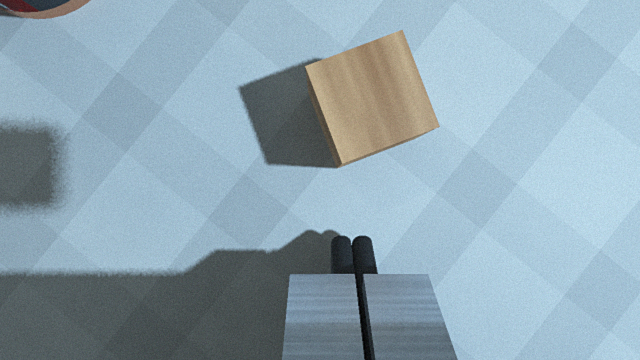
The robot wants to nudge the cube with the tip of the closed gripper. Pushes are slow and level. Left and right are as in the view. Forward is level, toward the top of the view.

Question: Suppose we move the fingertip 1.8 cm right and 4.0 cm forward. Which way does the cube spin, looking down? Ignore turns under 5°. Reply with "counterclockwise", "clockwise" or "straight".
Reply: counterclockwise

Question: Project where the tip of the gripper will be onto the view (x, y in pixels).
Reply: (406, 133)

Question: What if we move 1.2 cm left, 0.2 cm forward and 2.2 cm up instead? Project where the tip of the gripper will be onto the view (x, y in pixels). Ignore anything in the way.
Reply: (310, 270)
